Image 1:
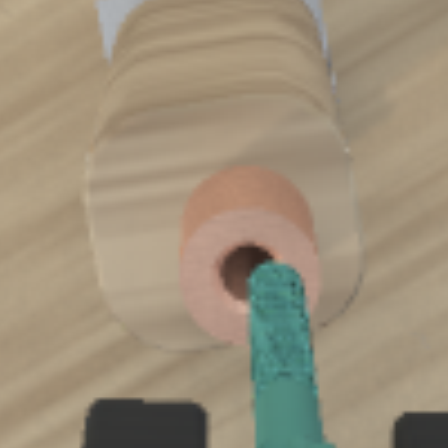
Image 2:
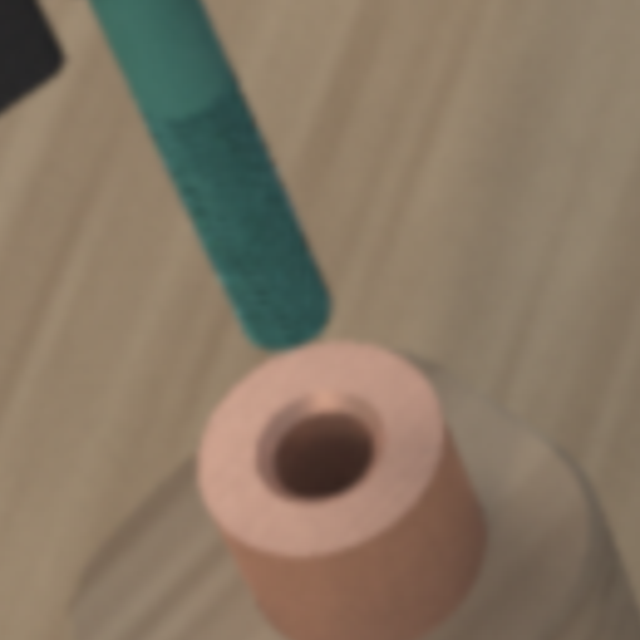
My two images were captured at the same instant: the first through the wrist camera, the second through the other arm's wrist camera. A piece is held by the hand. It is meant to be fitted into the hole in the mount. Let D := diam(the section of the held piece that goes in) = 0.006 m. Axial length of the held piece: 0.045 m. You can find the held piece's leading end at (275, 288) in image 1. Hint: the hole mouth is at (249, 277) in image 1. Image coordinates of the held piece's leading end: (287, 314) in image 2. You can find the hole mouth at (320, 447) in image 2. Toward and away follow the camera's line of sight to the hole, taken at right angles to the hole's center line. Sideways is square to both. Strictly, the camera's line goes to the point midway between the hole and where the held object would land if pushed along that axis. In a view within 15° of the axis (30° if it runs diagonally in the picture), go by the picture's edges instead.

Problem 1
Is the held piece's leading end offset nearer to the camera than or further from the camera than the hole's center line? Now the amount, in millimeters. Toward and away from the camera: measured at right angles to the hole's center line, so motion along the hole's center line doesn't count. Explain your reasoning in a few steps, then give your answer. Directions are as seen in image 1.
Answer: Image 1: tip at (275, 288), hole at (249, 277)
Image 2: tip at (287, 314), hole at (320, 447)
Let g be the gap along the axis, d the offset away from image 1's camera, and s the offset to the right in image 1
s ≈ 2.7 mm
In image 1 it looks 1.1 mm out along the axis: 0.42 g + 0.91 d - 0.02 s = 1.1
In image 2 it looks 8.1 mm out along the axis: 0.6 g - 0.76 d + 0.26 s = 8.1
Solving: g = 8.8 mm, d = -2.8 mm
So: 2.8 mm nearer
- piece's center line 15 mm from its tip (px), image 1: (282, 362)
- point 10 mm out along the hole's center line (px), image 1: (252, 321)
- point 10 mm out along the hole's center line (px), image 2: (278, 356)
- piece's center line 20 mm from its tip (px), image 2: (197, 116)
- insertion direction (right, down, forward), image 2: [0.20, 0.61, 0.77]
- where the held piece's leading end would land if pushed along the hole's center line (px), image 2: (324, 395)
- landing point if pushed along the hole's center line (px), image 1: (272, 250)
